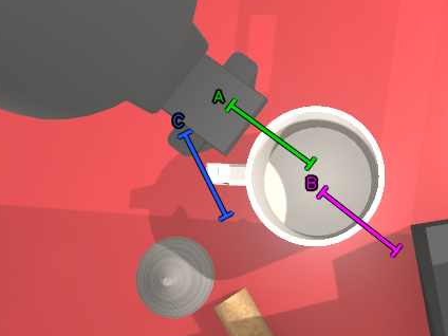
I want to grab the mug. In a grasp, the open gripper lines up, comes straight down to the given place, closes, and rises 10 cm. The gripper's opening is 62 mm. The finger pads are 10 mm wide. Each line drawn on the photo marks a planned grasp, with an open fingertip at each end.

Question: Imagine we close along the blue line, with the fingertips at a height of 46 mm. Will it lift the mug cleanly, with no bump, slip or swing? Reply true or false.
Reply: false
